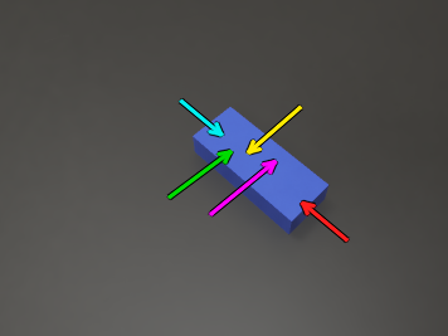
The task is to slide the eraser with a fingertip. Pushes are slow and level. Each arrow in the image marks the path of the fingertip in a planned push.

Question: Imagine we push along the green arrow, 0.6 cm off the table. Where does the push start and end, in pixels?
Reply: From (169, 196) to (230, 152)

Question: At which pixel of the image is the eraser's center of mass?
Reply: (258, 167)

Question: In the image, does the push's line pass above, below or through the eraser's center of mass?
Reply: Above it

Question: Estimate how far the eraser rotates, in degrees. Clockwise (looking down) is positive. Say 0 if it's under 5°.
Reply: 25
